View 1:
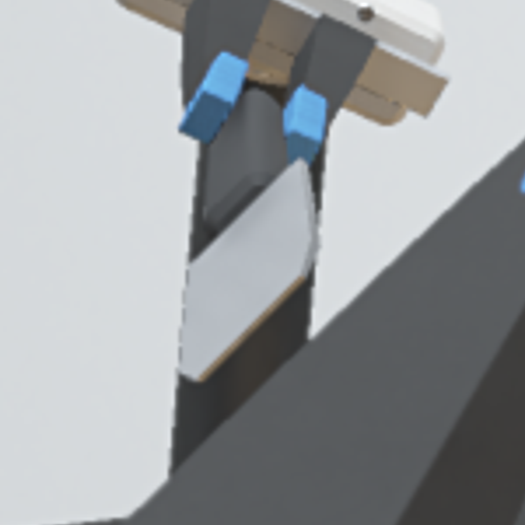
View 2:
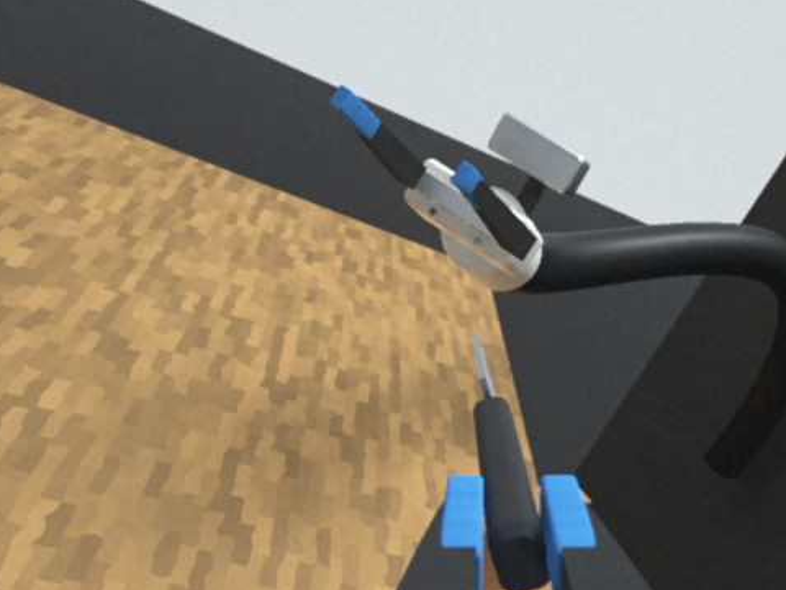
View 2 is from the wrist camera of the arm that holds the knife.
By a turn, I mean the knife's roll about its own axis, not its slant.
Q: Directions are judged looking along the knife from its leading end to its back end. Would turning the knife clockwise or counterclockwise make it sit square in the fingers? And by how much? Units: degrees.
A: 16 degrees counterclockwise
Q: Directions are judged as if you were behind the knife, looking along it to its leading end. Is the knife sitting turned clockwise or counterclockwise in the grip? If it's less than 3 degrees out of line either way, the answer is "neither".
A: counterclockwise
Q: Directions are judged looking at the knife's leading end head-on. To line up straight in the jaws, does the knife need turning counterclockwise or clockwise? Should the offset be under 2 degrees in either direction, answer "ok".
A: counterclockwise
